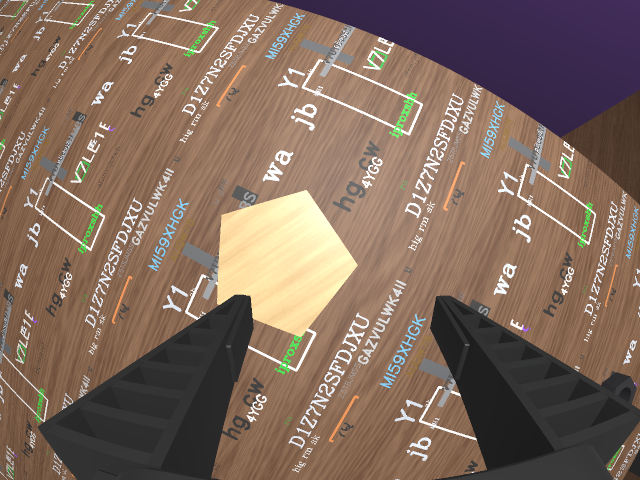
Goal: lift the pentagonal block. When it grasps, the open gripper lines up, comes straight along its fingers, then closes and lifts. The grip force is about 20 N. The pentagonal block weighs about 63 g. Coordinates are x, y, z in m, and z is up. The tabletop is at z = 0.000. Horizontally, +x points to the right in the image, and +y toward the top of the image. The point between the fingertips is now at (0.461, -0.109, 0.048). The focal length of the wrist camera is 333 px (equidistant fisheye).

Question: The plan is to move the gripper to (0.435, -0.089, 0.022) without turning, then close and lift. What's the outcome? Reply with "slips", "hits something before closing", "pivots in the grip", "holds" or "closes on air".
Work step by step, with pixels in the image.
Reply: Open fingertips: (214, 263) and (366, 265)
Their height above the table: 0.022 m
Way in: clear.
The fingers overlap it by 0.020 m from their tips.
Width at the pads: 0.063 m
Once gripped, the pads press on it head-on.
Weight: about 63 g
Center of mass: (283, 263)
The pads can hold that.
Answer: holds
